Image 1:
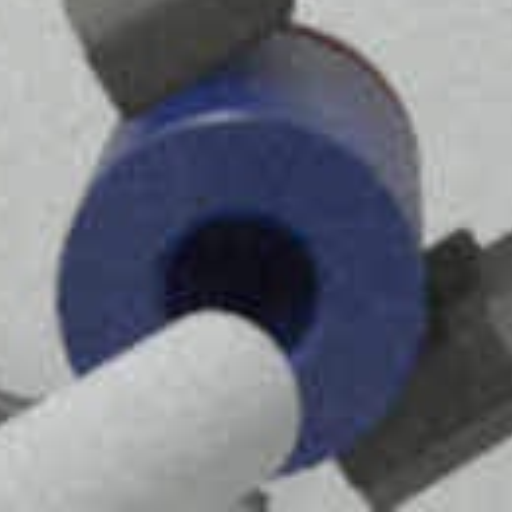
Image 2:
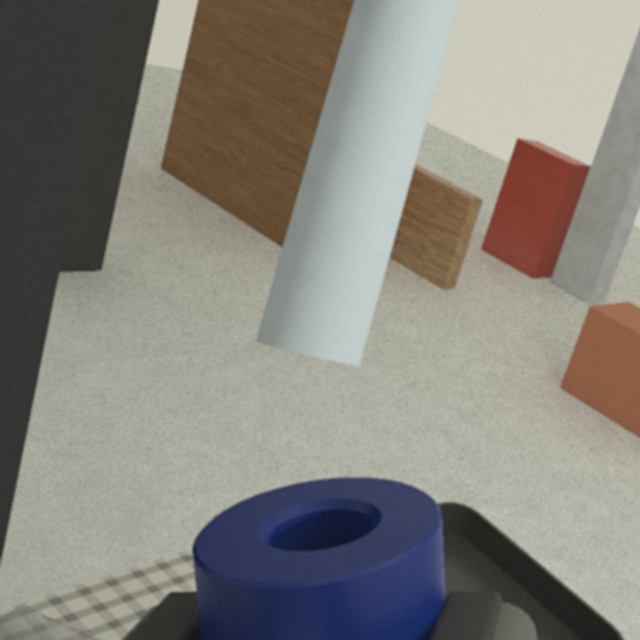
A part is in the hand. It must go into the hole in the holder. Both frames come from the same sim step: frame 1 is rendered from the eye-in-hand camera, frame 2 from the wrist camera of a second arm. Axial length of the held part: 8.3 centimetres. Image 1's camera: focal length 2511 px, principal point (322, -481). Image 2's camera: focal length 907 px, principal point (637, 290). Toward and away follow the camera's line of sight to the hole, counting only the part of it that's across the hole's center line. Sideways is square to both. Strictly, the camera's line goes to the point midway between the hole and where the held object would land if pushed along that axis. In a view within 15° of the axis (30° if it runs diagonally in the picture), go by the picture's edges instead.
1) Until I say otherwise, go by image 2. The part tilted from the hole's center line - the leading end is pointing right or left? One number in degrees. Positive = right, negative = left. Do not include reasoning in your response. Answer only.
-19

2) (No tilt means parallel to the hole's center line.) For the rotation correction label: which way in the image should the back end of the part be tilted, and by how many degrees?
Left, 19°

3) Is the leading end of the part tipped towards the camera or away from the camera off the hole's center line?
Towards

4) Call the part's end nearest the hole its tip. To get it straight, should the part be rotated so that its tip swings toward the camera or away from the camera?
Away from the camera
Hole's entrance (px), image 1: (239, 299)
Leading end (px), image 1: (220, 401)
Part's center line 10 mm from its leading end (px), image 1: (145, 451)
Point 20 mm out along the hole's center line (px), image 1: (219, 399)
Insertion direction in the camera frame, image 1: [0.03, -0.01, 1.00]
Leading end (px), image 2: (308, 353)
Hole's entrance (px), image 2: (321, 523)
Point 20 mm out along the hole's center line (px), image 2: (309, 354)
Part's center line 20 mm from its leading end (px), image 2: (357, 179)
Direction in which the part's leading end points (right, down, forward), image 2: [-0.23, 0.97, -0.12]
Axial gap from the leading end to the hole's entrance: 20 mm
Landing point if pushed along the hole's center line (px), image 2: (320, 523)
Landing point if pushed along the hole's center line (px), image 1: (240, 300)
